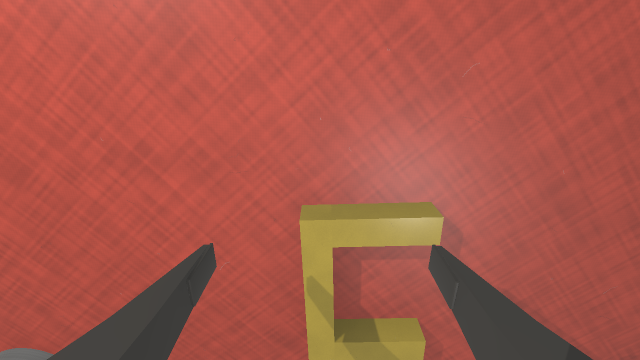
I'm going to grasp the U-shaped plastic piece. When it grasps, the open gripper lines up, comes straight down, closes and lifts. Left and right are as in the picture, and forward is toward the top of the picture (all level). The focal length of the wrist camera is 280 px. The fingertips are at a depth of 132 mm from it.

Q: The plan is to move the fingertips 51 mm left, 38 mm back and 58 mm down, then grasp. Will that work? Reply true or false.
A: false

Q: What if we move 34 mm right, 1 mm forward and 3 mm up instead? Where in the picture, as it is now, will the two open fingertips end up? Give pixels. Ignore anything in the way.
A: [285, 257] and [506, 259]

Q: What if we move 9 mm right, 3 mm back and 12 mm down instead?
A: [241, 245] and [437, 247]

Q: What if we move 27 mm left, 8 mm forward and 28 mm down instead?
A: [182, 211] and [365, 212]

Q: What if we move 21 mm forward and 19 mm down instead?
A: [222, 198] and [422, 199]

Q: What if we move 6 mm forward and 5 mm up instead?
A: [209, 251] and [435, 252]

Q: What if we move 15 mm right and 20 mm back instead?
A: [251, 288] and [454, 290]

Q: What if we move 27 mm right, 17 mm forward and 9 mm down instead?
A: [273, 213] and [484, 215]
